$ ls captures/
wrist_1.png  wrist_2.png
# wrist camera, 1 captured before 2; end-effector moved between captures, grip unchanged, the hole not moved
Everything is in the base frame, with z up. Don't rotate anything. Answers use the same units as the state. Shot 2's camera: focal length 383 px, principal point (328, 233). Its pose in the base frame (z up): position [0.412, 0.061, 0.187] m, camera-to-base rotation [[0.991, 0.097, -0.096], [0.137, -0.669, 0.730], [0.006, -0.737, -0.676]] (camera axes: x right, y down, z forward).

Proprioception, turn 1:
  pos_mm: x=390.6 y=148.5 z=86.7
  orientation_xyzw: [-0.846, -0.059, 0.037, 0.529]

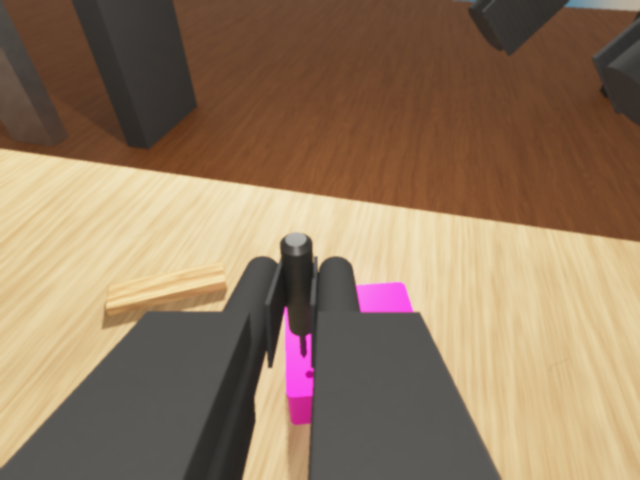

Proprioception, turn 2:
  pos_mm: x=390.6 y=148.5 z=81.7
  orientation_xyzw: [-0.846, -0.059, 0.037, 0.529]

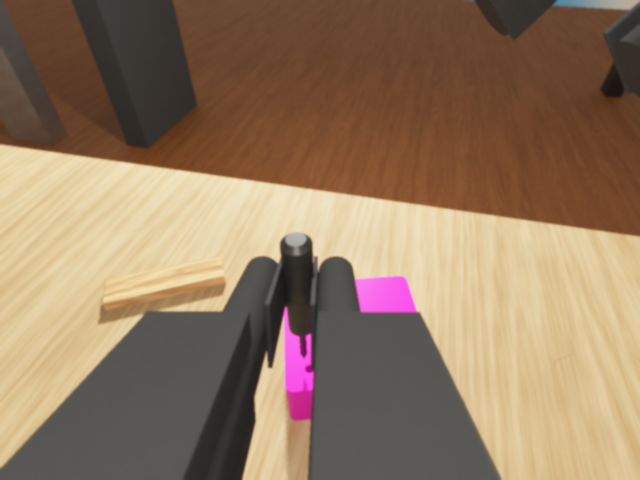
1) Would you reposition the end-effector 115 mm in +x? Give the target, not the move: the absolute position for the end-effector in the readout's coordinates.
x=505.6 y=148.5 z=81.7
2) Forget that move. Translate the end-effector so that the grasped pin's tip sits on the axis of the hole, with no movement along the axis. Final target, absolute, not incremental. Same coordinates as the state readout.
x=393.1 y=146.5 z=81.7
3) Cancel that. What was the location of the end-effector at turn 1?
x=390.6 y=148.5 z=86.7
